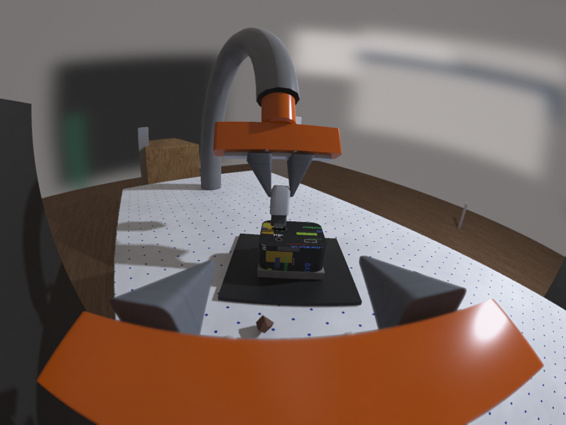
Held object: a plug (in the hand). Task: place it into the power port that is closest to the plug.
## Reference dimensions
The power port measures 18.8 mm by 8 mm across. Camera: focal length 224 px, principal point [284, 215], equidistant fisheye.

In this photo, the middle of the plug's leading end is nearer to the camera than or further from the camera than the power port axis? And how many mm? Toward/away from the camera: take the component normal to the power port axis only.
Hard to tell from this view: probably between 7.0 mm nearer and 5.0 mm further. I'd look again from closer, or from another side.

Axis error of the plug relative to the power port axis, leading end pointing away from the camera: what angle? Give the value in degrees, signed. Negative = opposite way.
-11

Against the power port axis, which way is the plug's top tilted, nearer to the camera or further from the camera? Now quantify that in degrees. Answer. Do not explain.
11° further

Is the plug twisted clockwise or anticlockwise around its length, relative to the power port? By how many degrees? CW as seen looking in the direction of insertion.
Unclear from this view: probably between 9° clockwise and 23° anticlockwise. A closer look or another angle would help.

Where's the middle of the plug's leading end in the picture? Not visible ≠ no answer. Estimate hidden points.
[278, 225]

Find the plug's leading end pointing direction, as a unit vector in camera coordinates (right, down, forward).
[-0.07, 0.98, 0.21]

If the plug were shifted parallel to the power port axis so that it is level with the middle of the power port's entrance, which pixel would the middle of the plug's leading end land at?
[278, 230]

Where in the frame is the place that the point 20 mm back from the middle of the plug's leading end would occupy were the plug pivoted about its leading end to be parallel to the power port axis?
[279, 210]
